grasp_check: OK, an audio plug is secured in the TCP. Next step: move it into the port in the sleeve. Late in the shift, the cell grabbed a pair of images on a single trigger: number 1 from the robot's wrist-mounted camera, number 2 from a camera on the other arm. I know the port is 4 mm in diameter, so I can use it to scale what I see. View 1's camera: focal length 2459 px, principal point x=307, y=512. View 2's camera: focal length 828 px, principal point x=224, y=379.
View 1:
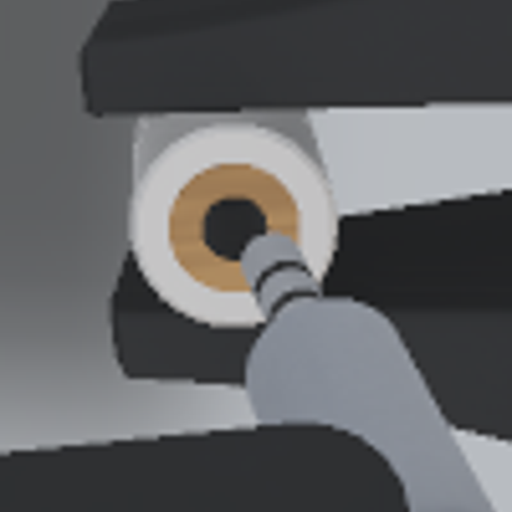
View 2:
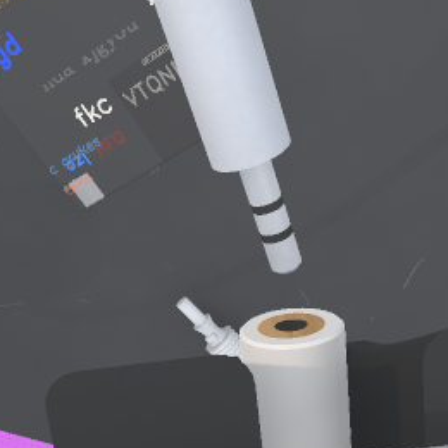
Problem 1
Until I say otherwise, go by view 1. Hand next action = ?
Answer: Swing the audio plug's tail end 10° left and 12° up in the image, pivoting on its tip. Move the audio plug 0.18 cm left. Then push it straight in.
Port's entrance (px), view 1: x=234, y=228
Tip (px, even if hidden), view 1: x=269, y=256
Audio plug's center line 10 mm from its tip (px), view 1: x=308, y=336
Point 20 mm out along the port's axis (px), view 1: x=245, y=318
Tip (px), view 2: x=287, y=268
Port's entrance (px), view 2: x=291, y=325
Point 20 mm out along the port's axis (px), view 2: x=277, y=154
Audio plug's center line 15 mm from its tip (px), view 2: x=247, y=143
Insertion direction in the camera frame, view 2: [0.11, 0.90, 0.41]
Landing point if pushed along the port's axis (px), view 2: x=292, y=330
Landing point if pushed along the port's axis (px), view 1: x=263, y=225
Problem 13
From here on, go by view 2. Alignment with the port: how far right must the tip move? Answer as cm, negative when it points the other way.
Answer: -0.02
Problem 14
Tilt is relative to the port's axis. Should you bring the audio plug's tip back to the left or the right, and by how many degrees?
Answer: The left, 12°
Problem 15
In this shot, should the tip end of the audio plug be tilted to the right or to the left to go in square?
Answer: It should be tilted to the left.
